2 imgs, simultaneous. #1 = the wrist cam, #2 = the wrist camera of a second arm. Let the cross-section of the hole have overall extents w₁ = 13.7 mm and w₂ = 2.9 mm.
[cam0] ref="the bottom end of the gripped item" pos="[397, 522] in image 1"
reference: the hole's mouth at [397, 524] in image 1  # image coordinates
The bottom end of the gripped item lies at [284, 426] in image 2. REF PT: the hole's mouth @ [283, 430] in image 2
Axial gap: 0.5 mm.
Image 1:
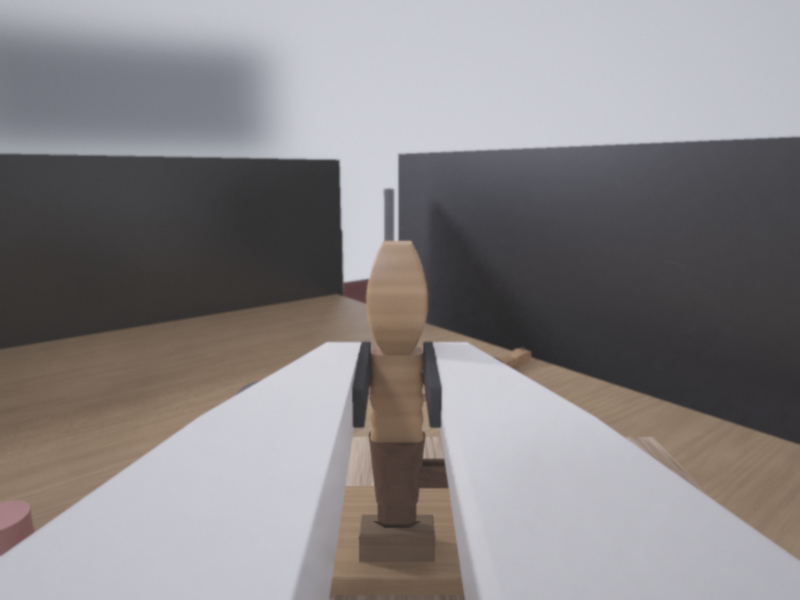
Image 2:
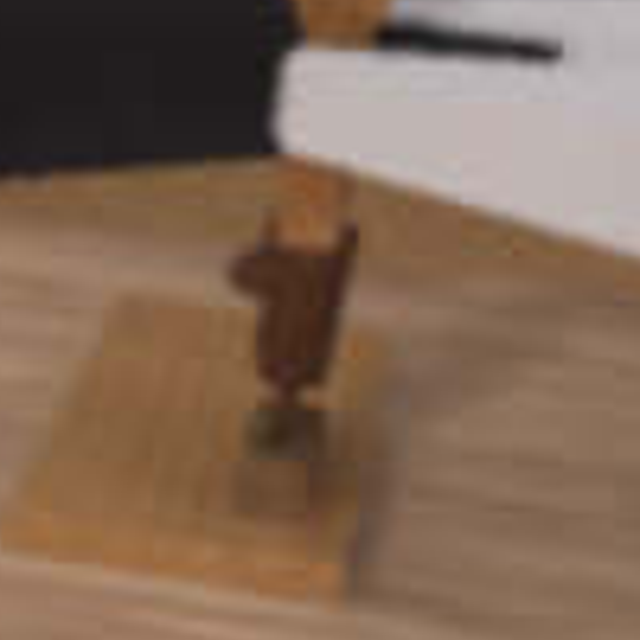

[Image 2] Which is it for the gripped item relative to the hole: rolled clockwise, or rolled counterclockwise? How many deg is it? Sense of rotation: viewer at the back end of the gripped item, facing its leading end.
0°

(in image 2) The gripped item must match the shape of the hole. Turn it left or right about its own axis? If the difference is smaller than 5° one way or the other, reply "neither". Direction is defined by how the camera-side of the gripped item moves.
neither
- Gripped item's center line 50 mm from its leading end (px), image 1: [397, 345]
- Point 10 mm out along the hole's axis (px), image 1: [397, 491]
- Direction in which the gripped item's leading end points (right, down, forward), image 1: [0.00, 0.97, 0.23]
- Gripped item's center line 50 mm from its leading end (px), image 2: [339, 28]
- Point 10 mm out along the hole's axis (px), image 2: [294, 355]
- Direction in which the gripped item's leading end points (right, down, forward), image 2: [-0.07, 0.90, 0.44]
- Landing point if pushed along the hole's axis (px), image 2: [283, 430]
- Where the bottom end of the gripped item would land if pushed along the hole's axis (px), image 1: [397, 524]
